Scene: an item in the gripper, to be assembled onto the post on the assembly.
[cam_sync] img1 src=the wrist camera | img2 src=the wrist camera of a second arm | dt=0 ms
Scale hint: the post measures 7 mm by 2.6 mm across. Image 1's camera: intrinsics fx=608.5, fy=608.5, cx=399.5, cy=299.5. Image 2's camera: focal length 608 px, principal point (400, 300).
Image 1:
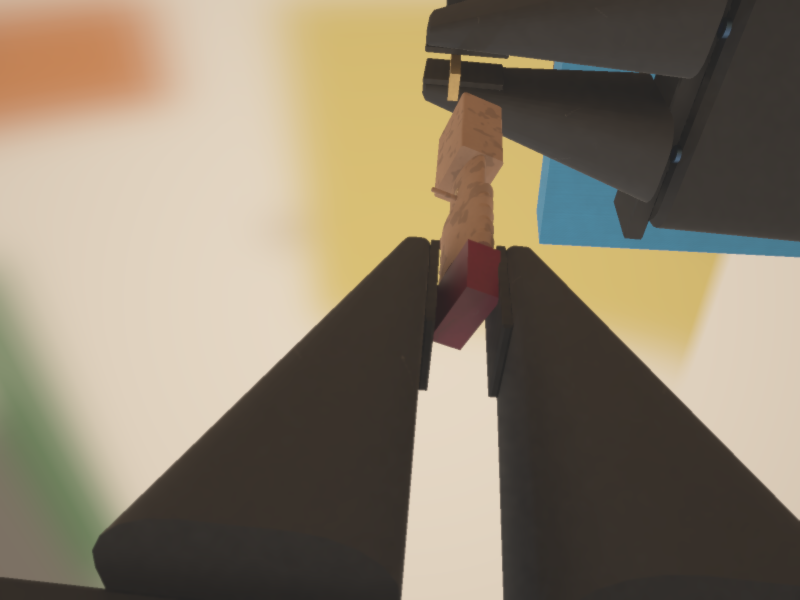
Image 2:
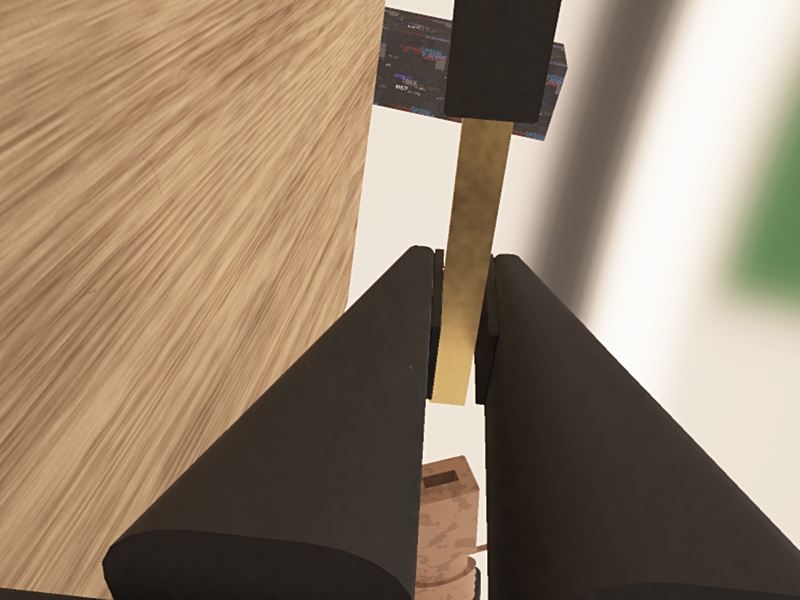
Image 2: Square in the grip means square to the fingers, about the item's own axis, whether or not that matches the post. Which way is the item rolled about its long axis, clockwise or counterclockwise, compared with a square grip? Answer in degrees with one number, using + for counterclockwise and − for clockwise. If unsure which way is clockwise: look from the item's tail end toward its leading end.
-19
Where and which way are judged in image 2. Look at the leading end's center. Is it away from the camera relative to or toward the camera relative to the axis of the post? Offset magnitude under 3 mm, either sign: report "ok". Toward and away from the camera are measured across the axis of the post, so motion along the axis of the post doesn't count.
toward
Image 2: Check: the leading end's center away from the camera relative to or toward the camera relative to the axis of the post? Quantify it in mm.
4.1 mm toward
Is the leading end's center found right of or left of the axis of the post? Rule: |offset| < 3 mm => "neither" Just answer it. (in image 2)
neither
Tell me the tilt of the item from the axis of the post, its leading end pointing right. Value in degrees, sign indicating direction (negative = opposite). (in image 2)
-6
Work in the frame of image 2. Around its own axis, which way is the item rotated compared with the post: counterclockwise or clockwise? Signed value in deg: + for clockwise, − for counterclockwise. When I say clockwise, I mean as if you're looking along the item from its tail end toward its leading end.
+19
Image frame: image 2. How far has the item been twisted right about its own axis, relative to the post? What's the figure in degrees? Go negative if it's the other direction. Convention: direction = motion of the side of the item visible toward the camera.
+19
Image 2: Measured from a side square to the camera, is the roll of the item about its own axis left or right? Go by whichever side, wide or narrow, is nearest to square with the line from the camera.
right
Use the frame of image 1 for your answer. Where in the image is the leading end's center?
(469, 124)
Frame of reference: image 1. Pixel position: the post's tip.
(453, 87)
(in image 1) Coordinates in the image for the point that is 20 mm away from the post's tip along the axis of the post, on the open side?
(451, 122)
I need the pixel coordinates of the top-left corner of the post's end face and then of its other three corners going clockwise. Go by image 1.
(450, 73), (460, 74), (457, 101), (447, 100)
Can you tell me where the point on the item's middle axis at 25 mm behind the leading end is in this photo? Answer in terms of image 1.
(467, 189)
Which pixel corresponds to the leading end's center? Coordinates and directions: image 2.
(440, 478)
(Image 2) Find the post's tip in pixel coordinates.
(446, 399)
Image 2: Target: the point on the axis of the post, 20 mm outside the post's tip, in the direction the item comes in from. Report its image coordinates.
(436, 466)
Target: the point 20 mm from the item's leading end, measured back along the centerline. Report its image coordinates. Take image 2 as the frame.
(440, 536)
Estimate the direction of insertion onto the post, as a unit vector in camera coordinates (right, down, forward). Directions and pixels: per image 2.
[0.06, -0.81, -0.58]
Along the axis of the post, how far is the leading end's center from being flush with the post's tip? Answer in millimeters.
18.7 mm
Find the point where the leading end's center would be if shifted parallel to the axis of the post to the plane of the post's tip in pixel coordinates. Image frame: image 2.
(449, 415)
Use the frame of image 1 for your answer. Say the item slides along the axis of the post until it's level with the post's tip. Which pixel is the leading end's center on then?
(469, 91)
